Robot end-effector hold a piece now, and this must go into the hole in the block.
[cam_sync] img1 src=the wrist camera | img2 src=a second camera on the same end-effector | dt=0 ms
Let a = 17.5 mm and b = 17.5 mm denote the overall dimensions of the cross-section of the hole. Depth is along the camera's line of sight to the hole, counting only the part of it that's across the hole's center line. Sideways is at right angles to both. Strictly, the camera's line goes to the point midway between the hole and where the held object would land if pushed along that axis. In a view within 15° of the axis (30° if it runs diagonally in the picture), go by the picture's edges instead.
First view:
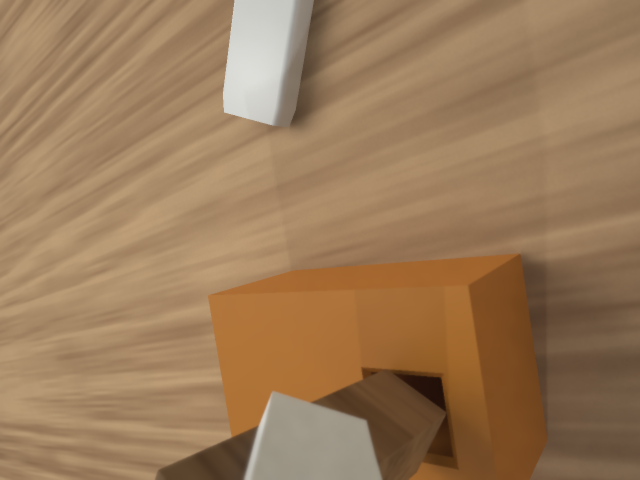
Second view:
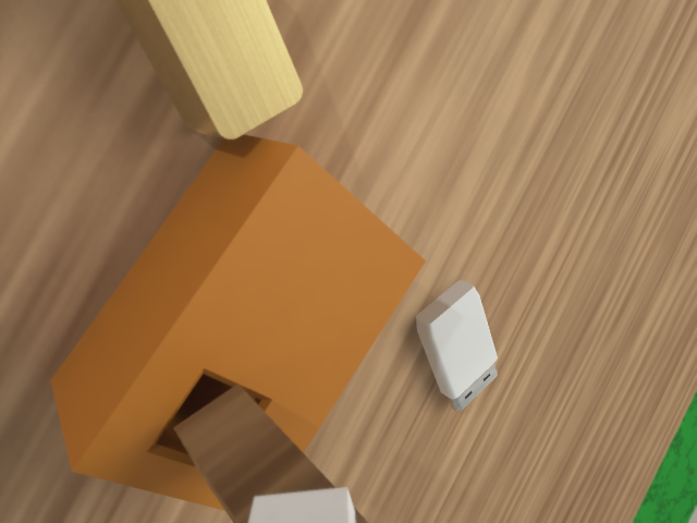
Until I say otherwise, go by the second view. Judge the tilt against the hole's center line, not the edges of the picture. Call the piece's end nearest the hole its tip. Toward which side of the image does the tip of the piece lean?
Left
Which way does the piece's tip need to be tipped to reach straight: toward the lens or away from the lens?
Away from the lens, by 7°.
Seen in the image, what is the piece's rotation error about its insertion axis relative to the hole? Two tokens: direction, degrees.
clockwise 31
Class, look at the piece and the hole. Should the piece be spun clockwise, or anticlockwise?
anticlockwise
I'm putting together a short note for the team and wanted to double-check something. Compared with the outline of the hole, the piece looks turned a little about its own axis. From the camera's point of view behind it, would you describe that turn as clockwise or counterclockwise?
Clockwise
